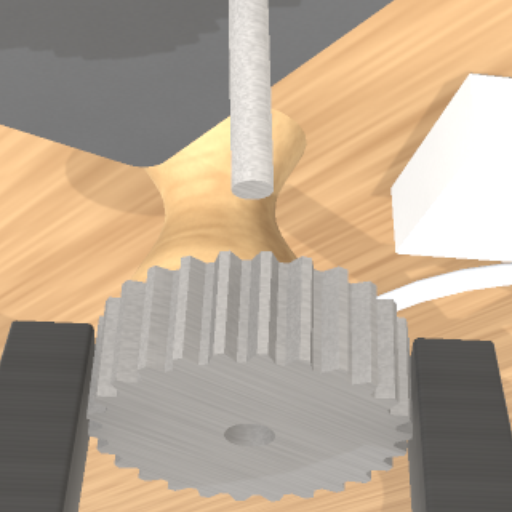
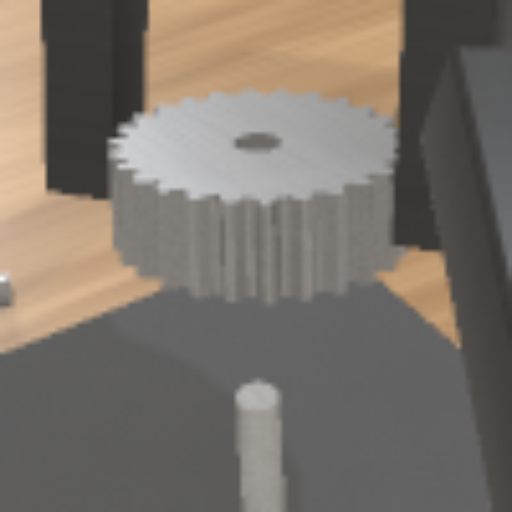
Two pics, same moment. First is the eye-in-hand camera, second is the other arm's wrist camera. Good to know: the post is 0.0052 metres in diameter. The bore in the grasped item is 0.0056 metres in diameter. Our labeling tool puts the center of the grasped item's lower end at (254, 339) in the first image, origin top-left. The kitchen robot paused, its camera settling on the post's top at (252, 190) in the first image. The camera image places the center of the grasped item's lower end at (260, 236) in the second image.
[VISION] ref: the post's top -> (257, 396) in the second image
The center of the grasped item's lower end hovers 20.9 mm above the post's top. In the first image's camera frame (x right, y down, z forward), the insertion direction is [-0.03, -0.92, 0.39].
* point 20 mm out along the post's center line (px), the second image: (251, 263)
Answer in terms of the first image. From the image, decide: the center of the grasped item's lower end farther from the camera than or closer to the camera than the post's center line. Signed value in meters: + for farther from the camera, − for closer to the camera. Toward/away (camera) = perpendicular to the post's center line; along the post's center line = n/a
-0.0041
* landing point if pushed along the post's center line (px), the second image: (267, 374)
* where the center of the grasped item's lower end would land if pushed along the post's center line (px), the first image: (250, 174)
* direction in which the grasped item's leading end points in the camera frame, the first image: [0.02, -0.83, 0.55]
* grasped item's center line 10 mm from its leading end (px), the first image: (250, 418)
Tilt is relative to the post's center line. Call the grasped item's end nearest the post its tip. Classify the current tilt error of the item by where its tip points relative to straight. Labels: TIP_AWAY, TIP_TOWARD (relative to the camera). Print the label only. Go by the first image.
TIP_AWAY
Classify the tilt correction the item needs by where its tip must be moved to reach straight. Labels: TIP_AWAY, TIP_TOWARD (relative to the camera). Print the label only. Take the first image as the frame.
TIP_TOWARD
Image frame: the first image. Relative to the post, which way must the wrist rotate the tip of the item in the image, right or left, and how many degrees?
Left, 3 degrees
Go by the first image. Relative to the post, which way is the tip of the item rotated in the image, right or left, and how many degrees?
Right, 3 degrees
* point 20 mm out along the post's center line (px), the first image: (256, 343)
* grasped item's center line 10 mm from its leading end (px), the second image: (257, 158)
